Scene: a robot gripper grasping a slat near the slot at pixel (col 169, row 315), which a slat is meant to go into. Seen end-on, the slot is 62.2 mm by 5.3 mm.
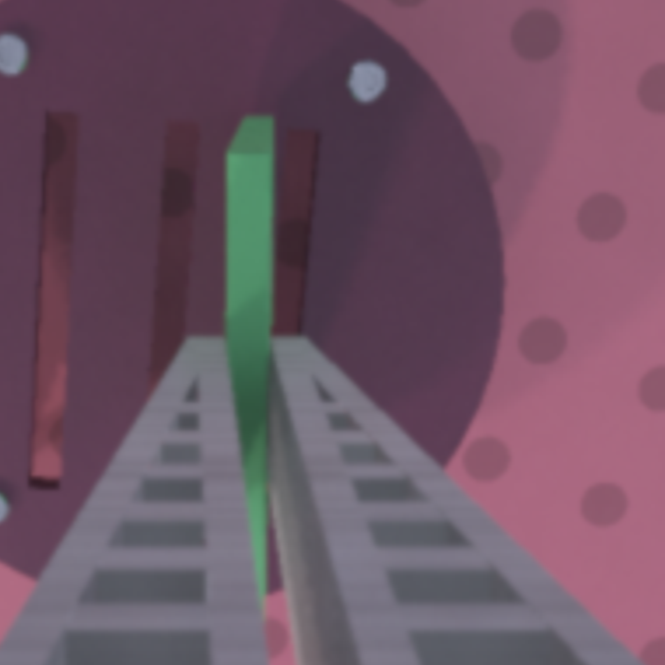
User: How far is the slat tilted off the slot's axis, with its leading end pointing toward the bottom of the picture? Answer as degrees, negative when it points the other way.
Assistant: 0
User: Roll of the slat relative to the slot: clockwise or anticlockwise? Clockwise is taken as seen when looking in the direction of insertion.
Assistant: Anticlockwise
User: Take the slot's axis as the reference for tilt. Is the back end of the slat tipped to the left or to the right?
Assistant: left
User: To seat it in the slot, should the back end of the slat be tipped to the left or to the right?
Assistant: right
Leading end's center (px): (256, 312)
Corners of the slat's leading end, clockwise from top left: (244, 116), (273, 117), (267, 496), (240, 495)
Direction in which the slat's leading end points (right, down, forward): [0.08, -0.22, 0.97]
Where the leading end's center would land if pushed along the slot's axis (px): (255, 308)
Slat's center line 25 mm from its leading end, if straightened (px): (267, 350)
